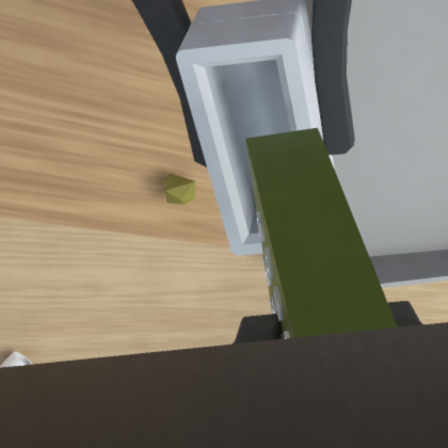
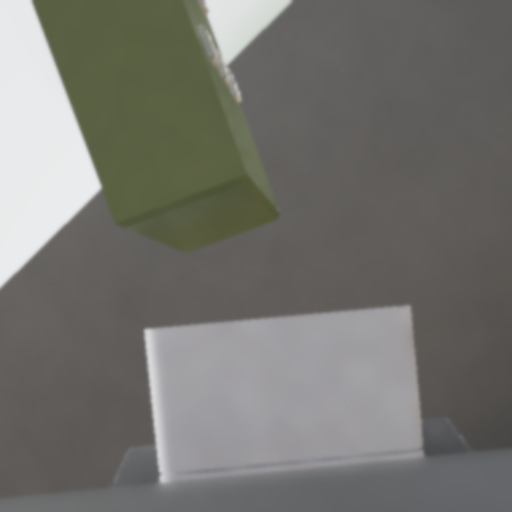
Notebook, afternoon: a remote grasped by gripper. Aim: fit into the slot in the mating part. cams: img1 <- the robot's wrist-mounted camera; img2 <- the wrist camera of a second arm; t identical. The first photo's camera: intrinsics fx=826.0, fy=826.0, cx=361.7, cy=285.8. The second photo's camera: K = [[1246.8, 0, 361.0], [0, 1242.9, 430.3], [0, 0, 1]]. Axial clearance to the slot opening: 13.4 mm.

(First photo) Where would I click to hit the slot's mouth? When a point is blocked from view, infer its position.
x=260, y=157
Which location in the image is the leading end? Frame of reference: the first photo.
x=292, y=219
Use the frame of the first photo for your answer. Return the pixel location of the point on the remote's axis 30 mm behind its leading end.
x=316, y=304
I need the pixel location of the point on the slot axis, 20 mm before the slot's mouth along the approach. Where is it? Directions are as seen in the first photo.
x=248, y=207
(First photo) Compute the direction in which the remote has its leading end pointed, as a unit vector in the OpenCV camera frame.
[-0.22, -0.60, 0.77]
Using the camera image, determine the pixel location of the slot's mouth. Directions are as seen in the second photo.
x=279, y=326
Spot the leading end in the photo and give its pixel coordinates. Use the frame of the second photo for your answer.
x=211, y=223
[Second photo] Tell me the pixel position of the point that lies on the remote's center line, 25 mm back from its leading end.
x=137, y=26
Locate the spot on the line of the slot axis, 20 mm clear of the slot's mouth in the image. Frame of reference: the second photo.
x=262, y=152
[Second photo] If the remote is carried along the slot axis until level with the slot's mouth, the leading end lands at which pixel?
x=222, y=333
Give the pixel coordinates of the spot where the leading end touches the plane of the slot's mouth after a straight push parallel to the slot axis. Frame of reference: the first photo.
x=297, y=186
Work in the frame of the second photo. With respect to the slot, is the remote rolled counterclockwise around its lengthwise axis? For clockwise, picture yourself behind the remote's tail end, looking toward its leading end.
No
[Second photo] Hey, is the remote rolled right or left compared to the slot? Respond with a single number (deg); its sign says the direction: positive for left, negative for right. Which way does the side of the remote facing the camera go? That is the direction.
5
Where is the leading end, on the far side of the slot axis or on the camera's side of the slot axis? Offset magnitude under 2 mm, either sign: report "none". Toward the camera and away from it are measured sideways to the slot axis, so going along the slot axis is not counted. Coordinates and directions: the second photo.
Far side
